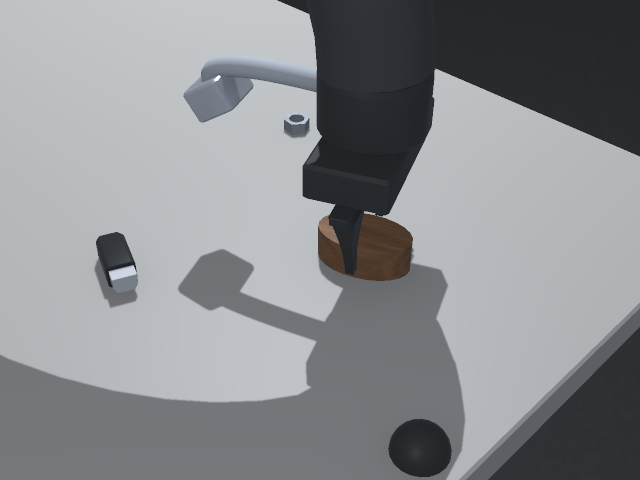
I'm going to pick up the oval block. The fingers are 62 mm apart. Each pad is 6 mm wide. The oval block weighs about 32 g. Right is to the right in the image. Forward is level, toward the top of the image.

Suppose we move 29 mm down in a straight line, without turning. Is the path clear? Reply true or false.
false
